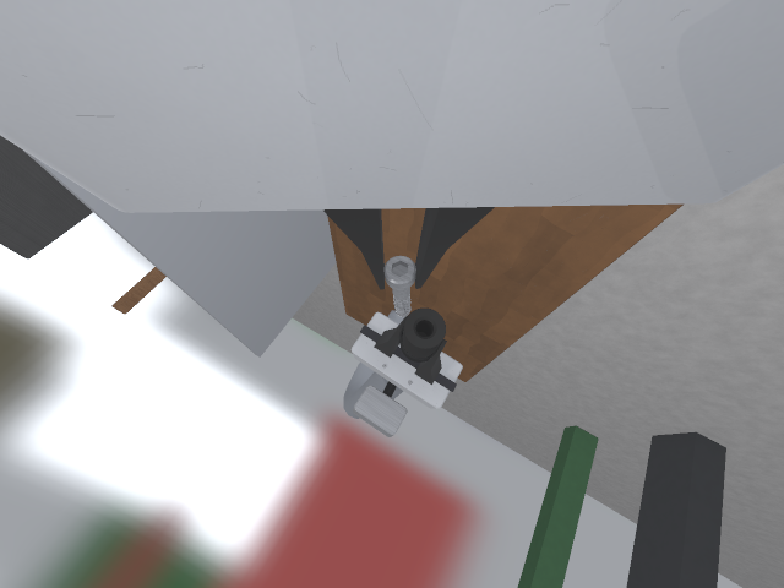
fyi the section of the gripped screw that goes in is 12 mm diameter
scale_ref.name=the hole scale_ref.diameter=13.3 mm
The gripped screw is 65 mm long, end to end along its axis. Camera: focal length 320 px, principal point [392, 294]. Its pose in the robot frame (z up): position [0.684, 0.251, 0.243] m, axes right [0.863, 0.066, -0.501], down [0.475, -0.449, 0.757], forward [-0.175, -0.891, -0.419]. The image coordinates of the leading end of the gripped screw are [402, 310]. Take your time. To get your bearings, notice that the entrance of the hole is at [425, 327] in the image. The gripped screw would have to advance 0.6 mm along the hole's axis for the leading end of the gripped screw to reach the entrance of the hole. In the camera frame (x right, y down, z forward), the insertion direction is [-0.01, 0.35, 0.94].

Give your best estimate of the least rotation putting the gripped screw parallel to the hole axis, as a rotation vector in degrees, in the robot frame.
[1, 1, -5]

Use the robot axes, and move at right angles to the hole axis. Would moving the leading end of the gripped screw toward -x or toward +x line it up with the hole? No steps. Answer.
+x

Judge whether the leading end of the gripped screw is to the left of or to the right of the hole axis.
Left

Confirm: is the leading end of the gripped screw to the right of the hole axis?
No

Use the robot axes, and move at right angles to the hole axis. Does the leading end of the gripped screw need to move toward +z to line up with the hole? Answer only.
Yes

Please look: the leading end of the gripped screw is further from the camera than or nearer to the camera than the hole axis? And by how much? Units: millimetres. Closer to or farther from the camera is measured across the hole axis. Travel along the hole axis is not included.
Further, 9 mm

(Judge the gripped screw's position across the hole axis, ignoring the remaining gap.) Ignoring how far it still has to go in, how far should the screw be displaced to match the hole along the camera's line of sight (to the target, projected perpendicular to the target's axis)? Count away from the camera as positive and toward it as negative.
-9 mm

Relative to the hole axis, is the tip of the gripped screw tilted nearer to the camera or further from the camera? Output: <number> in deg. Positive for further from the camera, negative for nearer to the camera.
-3

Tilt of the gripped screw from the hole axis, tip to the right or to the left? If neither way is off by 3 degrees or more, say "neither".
Right
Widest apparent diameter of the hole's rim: 18 px
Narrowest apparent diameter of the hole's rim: 17 px
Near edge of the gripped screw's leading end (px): [401, 317]
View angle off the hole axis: 16 degrees
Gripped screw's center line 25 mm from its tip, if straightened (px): [404, 298]
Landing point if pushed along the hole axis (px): [402, 310]
